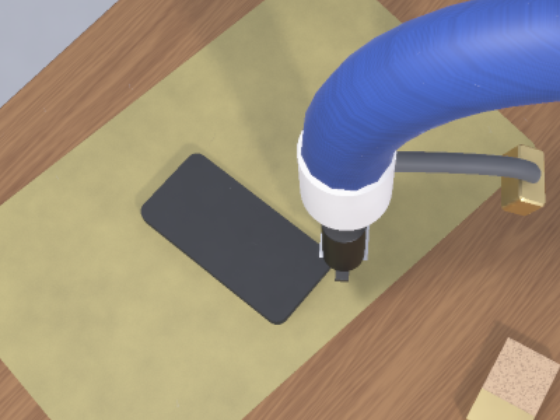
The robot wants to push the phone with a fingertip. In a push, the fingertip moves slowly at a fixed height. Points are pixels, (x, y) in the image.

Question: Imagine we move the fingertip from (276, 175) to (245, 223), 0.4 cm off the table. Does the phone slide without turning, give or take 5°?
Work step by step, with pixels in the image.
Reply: In the image, it goes mostly down.
The center of mass is at (236, 236).
The push's line passes through the center of mass.
Pushing down, through the center of mass, slides it with almost no turn.
Answer: Yes.
